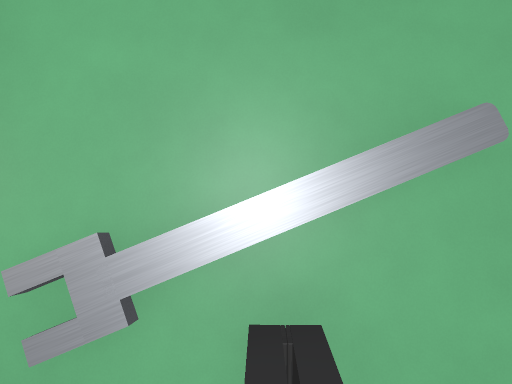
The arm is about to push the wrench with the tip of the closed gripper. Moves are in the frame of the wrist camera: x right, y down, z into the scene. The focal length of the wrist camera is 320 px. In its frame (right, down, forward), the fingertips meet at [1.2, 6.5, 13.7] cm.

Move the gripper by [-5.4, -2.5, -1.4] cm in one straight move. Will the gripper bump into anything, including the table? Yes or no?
No

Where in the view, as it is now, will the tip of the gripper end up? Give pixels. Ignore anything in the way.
[146, 296]

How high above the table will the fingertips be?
2.3 cm

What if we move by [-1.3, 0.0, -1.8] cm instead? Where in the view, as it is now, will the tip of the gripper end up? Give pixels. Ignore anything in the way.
[254, 366]
